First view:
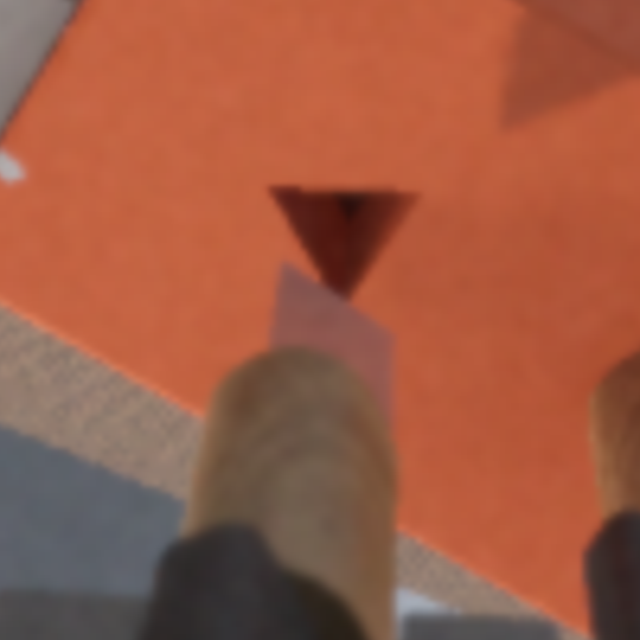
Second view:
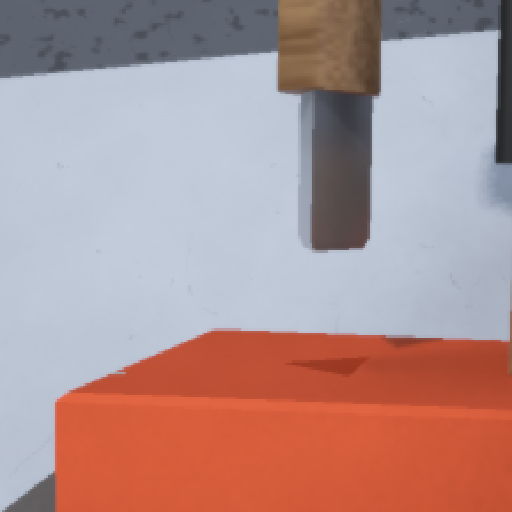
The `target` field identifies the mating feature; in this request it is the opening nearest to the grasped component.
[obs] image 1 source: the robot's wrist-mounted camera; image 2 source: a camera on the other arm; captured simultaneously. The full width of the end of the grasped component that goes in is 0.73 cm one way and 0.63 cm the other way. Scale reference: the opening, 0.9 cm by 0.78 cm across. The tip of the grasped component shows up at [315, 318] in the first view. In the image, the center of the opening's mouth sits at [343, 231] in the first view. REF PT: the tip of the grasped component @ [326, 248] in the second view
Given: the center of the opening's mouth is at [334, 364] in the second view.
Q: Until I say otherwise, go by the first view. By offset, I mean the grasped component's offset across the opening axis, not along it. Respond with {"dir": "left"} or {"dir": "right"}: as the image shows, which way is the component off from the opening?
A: {"dir": "left"}
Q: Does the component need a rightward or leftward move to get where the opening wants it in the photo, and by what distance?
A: Rightward, 1.0 mm
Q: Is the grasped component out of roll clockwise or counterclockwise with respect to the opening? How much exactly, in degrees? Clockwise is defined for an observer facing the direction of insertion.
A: 34° clockwise
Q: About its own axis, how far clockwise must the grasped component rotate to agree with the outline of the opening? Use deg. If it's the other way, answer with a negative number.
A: -34
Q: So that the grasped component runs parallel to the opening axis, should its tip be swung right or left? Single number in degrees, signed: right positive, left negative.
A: 0
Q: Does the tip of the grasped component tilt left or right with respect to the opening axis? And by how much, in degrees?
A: 0°
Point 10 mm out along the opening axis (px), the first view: [337, 299]
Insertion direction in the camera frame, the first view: [0.05, -0.31, 0.95]
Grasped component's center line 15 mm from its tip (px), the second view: [329, 92]
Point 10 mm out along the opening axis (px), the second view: [336, 264]
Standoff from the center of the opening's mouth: 11.6 mm
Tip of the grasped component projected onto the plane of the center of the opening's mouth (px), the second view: [324, 366]
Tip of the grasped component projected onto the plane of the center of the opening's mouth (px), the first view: [324, 238]
